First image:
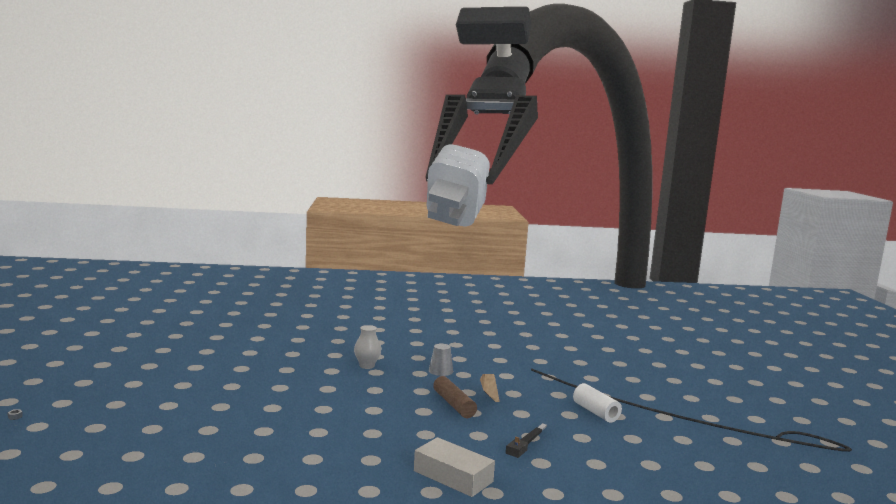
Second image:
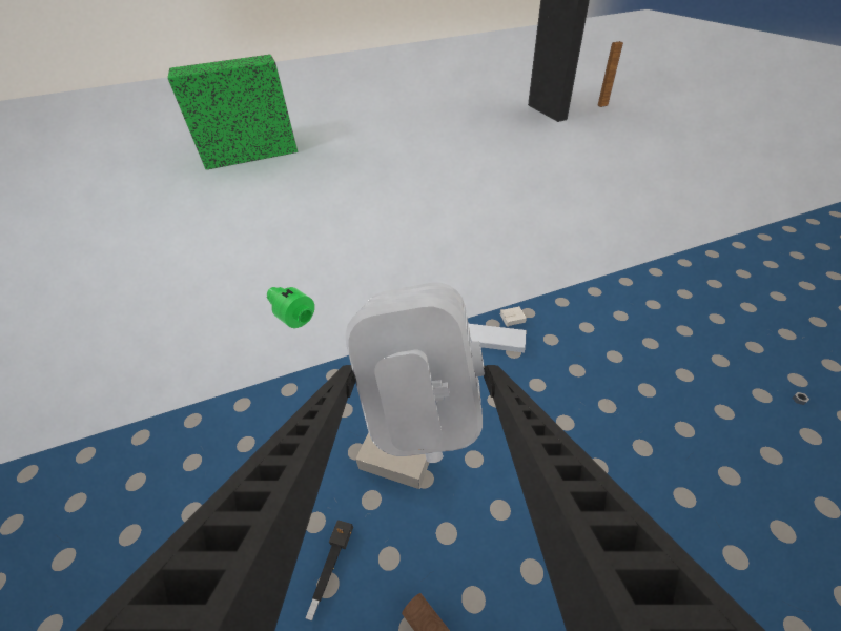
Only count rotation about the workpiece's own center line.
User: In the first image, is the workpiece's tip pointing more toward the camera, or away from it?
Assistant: toward
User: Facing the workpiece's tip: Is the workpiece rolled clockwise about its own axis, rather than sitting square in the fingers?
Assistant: yes
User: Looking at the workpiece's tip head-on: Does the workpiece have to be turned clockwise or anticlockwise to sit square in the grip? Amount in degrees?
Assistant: 12° anticlockwise
